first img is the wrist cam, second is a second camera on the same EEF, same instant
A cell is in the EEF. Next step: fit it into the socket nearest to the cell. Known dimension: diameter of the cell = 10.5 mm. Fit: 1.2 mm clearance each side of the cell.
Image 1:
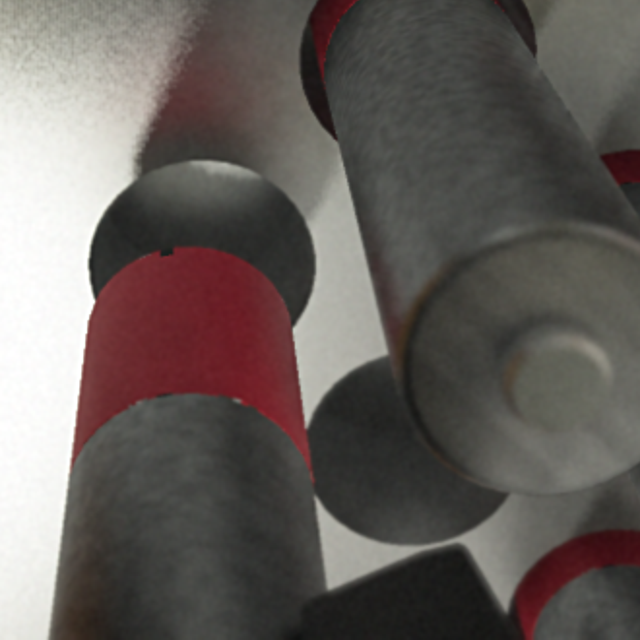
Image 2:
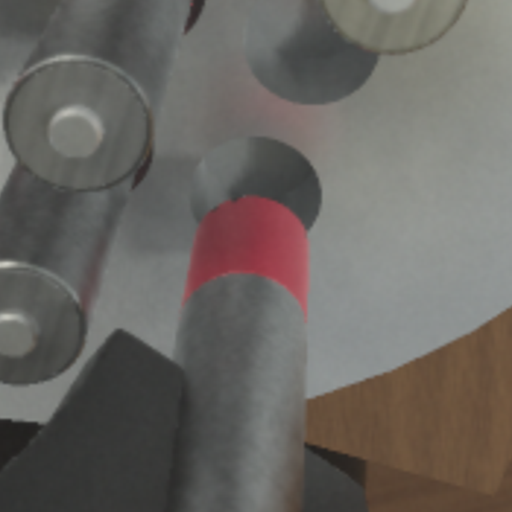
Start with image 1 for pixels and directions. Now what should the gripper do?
It's lined up and straight, so push it straight in.

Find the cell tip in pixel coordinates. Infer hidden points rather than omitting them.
(189, 337)

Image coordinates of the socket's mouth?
(201, 267)

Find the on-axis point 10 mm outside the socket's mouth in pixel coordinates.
(202, 360)

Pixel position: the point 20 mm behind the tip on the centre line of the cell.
(190, 602)

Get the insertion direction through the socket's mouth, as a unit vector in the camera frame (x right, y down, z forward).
[0.00, -0.26, 0.97]

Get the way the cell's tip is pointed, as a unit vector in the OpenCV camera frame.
[-0.01, -0.26, 0.97]

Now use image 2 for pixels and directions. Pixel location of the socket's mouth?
(255, 196)

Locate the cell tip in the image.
(251, 246)

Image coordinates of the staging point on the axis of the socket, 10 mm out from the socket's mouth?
(250, 247)

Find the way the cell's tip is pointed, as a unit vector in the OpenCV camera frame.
[-0.01, -0.33, 0.94]

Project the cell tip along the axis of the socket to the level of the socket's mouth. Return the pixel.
(255, 203)

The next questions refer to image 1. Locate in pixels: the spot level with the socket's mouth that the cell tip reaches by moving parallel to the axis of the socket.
(189, 261)
